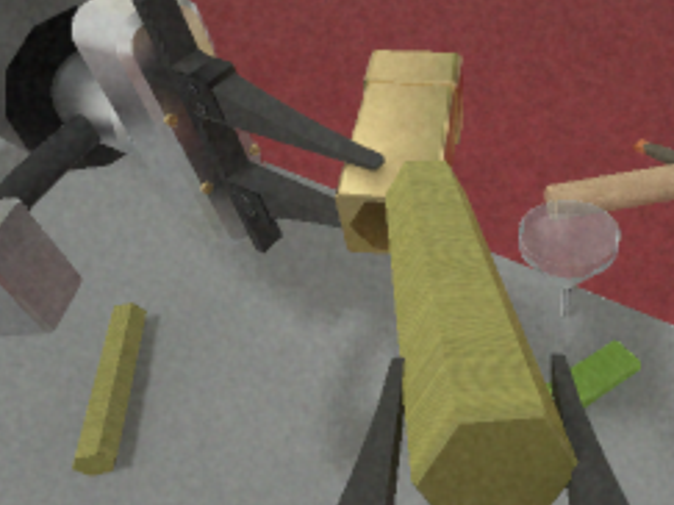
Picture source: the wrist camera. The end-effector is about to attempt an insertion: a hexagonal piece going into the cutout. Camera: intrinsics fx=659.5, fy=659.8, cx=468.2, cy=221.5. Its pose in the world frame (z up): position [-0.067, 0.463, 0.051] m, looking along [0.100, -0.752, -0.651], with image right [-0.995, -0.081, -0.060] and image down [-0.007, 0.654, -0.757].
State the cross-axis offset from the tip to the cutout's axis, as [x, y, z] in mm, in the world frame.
[15.6, -3.0, -23.6]

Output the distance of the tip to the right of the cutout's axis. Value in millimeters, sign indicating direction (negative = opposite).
8.9

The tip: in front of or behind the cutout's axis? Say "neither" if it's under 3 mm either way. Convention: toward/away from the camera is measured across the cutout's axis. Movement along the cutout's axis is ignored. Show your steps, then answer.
Tip at (425,193), cutout at (390,226)
Gap along the axis ≈ 7.7 mm
Pushed straight in, it lands at (428,175)
Its miss has a component of 57.8 px toward the viewer
Scale that way ≈ 2.14 px/mm
Offset = 57.8 / 2.14 = 27.0 mm
Answer: In front

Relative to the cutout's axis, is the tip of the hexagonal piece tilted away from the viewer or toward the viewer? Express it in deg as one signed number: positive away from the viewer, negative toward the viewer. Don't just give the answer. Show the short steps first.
If it were straight, the hexagonal piece would be seen about 47° from end-on
It's seen about 20° from end-on
Its tail end leans 47 - 20 = 27° toward the viewer, so its tip points away from the viewer
Answer: 27

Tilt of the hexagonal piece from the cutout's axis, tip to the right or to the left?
Left

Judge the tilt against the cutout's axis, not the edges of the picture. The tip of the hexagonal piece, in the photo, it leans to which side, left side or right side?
left

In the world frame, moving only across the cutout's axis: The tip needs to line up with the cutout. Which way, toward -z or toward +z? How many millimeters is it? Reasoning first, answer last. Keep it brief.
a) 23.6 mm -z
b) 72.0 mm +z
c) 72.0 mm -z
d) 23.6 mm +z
Move to the right ≈ -8.9 mm, along [-0.97, -0.03, -0.26]
Move away from the viewer ≈ 27.0 mm, along [0.26, -0.12, -0.96]
z: -8.9 × -0.26 + 27.0 × -0.96 = -23.6 mm
Answer: a

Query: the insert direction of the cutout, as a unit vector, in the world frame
[0.00, -0.99, 0.13]

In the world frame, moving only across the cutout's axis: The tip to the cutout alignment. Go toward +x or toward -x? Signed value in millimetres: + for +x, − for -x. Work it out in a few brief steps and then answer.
Move to the right ≈ -8.9 mm, along [-0.97, -0.03, -0.26]
Move away from the viewer ≈ 27.0 mm, along [0.26, -0.12, -0.96]
x: -8.9 × -0.97 + 27.0 × 0.26 = 15.7 mm
Answer: 15.7

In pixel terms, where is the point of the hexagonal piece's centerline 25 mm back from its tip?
(433,225)

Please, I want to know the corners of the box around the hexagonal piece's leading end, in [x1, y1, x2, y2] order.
[389, 161, 460, 224]

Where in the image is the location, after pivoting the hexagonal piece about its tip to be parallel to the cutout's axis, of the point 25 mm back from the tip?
(414,260)
